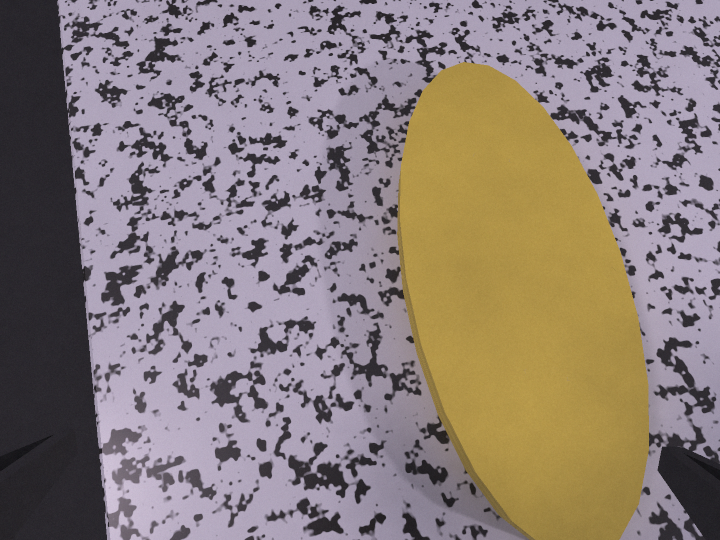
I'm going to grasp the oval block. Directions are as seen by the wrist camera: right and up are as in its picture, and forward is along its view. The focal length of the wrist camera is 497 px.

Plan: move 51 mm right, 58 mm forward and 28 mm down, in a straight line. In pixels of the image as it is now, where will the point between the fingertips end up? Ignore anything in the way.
(537, 472)

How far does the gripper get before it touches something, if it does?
All the way

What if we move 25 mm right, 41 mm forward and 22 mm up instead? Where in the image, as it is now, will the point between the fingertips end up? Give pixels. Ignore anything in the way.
(457, 306)

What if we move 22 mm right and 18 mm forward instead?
(467, 419)
